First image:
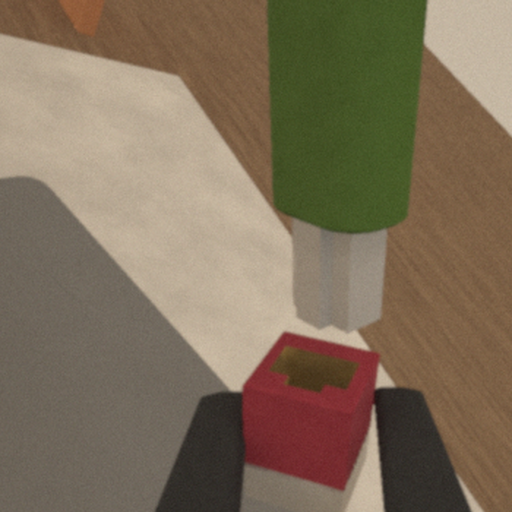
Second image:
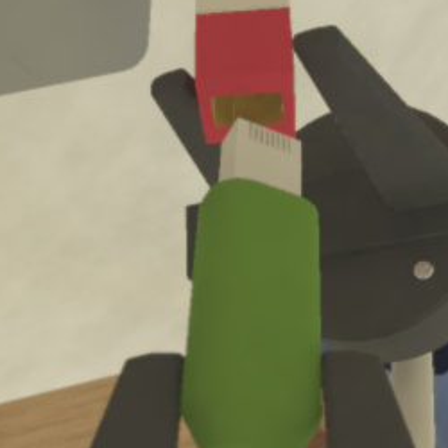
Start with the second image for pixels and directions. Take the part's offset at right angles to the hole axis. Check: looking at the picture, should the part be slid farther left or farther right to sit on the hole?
Farther left

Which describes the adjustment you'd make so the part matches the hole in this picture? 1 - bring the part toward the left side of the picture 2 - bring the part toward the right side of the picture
1

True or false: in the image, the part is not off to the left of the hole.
True

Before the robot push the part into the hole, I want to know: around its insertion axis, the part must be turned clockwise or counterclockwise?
Counterclockwise

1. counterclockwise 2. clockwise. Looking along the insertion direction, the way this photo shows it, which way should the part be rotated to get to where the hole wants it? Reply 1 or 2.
1

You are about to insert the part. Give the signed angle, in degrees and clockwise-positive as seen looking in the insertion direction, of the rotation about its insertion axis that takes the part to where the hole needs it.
-29.3°

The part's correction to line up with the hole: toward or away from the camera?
Away

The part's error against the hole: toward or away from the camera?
Toward

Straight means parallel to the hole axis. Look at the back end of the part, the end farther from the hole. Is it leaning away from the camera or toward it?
Toward it

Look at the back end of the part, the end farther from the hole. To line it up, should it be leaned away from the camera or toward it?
Away

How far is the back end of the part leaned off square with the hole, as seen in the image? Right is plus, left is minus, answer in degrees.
-3.3°

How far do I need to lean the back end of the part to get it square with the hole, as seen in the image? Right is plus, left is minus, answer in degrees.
3.3°

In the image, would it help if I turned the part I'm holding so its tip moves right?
No
